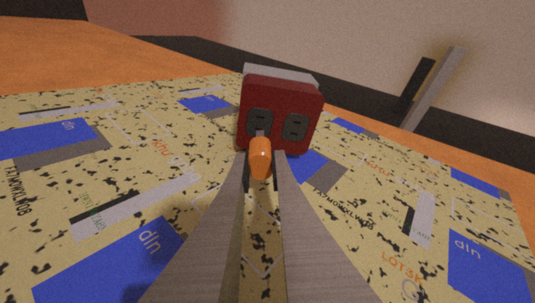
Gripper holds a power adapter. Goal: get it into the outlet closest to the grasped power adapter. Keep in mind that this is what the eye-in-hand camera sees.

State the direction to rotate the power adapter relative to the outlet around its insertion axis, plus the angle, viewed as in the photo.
clockwise, 15°
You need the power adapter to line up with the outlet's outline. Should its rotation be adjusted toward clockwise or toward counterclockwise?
It should be adjusted toward clockwise.
